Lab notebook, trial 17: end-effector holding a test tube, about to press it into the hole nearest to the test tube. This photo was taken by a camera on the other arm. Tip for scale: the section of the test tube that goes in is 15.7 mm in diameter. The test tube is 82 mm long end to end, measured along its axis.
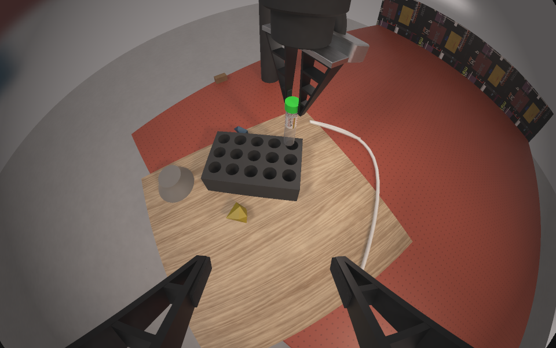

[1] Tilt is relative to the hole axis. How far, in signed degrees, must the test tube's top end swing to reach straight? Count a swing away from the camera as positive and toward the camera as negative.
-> +3.4°
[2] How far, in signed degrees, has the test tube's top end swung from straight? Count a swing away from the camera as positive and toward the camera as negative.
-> -3.4°
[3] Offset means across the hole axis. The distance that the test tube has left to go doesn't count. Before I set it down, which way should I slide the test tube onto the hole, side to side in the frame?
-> Right
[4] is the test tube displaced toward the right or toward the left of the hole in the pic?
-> toward the left
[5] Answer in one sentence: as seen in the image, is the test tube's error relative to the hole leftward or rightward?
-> Its error is leftward.
